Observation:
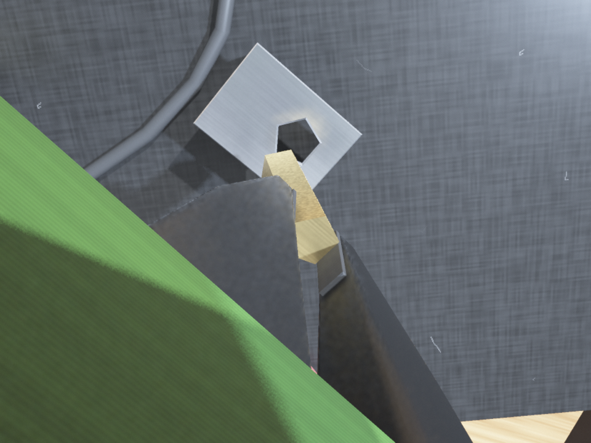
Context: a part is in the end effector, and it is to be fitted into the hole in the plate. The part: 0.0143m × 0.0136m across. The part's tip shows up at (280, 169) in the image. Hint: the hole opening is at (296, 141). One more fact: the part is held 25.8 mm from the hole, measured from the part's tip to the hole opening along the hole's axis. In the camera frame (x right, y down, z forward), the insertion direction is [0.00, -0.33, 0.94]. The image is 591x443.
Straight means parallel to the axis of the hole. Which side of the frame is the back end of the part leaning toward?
Right
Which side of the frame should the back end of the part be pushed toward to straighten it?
Left
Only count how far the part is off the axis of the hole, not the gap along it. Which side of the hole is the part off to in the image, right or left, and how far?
Left, 5.3 mm
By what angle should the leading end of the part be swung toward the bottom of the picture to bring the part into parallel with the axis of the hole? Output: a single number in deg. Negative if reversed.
8
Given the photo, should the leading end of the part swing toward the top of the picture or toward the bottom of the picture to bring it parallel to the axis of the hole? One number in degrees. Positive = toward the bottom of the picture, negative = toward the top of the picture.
8
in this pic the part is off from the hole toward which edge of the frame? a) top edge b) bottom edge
b
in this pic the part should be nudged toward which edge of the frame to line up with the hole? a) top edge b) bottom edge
a
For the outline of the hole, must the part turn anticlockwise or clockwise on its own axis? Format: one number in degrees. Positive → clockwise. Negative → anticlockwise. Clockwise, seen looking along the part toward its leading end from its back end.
-4
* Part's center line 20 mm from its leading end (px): (291, 194)
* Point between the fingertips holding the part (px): (306, 220)
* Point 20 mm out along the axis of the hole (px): (296, 153)
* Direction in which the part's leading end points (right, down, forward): [-0.19, -0.45, 0.87]
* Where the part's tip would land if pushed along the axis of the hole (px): (282, 152)
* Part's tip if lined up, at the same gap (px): (296, 157)
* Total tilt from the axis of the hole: 13°
